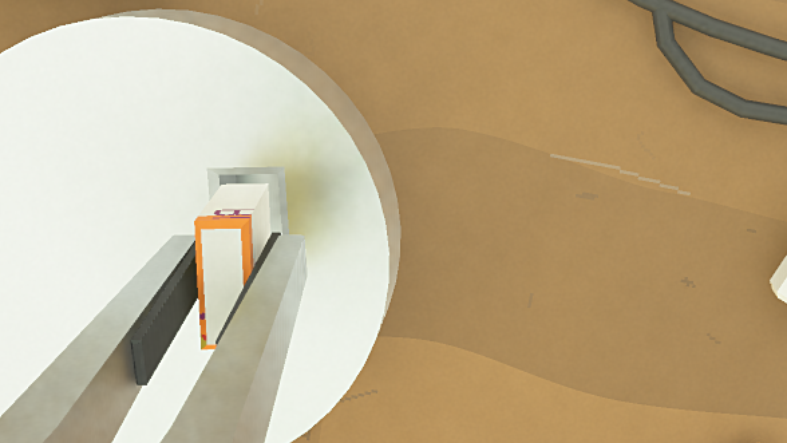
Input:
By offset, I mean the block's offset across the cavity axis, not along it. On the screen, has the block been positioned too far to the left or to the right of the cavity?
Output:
It has been positioned too far to the right.
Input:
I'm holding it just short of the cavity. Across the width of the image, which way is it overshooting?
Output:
To the right.
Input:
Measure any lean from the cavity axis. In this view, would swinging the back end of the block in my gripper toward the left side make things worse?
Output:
No
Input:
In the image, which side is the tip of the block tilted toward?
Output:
Left
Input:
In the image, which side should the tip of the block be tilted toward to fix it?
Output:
Right
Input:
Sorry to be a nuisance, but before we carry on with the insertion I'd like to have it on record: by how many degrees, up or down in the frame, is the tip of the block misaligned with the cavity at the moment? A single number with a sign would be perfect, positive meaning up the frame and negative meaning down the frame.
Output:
-2°
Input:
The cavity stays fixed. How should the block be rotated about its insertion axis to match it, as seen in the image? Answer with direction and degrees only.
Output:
counterclockwise 2 degrees
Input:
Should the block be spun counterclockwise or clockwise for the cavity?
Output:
Counterclockwise
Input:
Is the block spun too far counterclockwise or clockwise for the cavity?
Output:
Clockwise
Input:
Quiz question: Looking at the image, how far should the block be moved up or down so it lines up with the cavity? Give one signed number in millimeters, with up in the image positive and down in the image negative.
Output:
-1 mm
